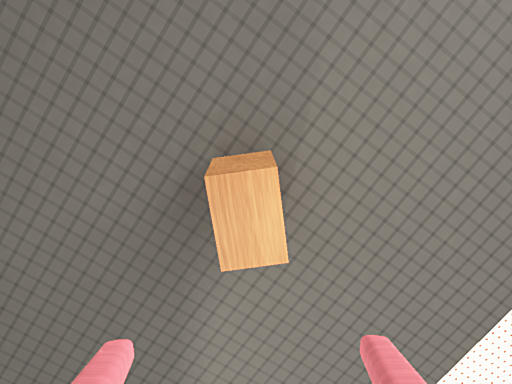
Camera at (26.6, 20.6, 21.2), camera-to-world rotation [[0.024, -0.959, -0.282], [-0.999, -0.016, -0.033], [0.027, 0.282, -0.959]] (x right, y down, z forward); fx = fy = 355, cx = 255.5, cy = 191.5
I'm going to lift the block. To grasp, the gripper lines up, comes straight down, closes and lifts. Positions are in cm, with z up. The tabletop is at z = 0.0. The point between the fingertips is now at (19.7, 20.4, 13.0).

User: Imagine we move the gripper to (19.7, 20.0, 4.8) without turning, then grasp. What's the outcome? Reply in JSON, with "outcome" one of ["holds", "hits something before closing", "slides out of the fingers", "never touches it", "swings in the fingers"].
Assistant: {"outcome": "never touches it"}

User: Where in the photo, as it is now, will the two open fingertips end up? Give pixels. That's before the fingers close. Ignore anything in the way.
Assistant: (191, 232) and (318, 230)

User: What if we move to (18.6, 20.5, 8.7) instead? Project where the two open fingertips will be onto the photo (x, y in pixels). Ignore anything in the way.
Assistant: (166, 294) and (323, 292)

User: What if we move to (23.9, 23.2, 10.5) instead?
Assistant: (55, 176) and (260, 175)

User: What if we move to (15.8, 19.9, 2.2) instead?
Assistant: (201, 275) and (306, 274)

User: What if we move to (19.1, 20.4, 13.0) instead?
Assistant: (134, 366) and (358, 362)

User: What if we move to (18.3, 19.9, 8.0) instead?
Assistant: (184, 293) and (332, 291)
